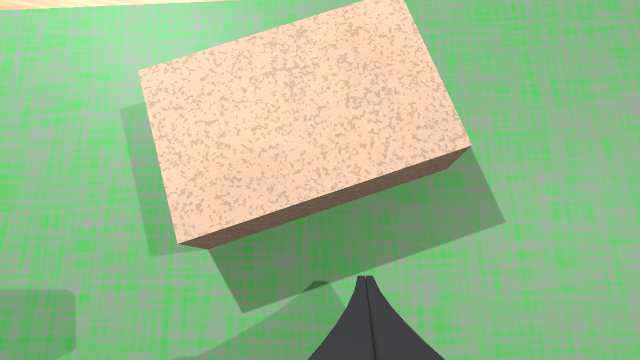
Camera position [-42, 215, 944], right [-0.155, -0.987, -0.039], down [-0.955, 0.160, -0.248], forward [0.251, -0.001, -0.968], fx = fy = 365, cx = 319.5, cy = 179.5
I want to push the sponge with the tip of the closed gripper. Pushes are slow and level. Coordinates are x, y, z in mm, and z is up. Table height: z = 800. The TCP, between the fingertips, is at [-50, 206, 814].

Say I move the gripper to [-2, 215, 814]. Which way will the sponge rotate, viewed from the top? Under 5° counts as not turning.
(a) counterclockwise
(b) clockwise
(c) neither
c

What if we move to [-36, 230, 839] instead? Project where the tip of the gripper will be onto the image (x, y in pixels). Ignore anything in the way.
[278, 261]

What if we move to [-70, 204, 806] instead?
[379, 352]

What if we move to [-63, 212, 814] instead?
[354, 336]

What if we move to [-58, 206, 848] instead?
[381, 333]

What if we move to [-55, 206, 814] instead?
[367, 310]

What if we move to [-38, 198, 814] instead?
[382, 255]
